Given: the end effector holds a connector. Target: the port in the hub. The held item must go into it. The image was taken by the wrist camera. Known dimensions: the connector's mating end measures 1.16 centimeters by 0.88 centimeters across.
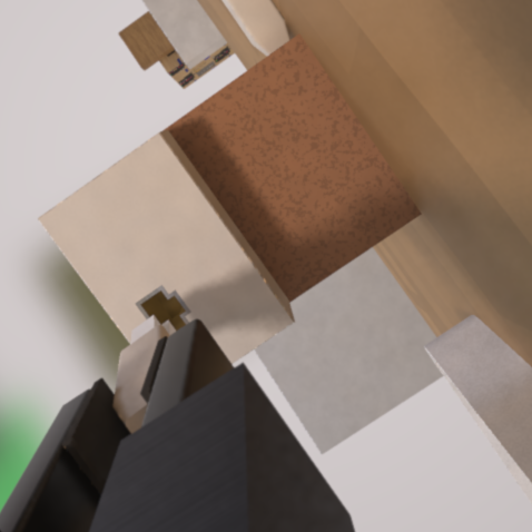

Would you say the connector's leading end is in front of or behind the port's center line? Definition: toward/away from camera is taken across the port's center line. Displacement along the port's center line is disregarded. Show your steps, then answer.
Tip at (155, 340), port at (163, 314)
Gap along the axis ≈ 13.9 mm
Pushed straight in, it lands at (163, 319)
Its miss has a component of 4.9 px away from the viewer
Scale that way ≈ 3.45 px/mm
Offset = 4.9 / 3.45 = 1.4 mm
=> behind

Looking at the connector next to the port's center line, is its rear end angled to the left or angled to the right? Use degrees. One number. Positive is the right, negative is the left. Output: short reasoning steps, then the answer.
Tip at (155, 340)
10 mm back along its center line: (156, 354)
If it were straight, that would be at (149, 358)
The difference has a component of 5.0 px to the right
At about 4.23 px/mm, that's 5.0 / 4.23 = 1.2 mm
Its rear end leans asin(1.2 / 10) = 7° that way, so its tip points to the left
=> 7

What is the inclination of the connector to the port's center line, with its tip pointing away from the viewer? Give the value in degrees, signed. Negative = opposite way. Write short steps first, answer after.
Tip at (155, 340)
10 mm back along its center line: (156, 354)
If it were straight, that would be at (149, 358)
The difference has a component of 6.0 px toward the viewer
At about 4.05 px/mm, that's 6.0 / 4.05 = 1.5 mm
Its rear end leans asin(1.5 / 10) = 9° that way, so its tip points away from the viewer
=> 9
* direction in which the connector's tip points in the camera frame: [-0.15, 0.00, 0.99]
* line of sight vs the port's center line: 22°
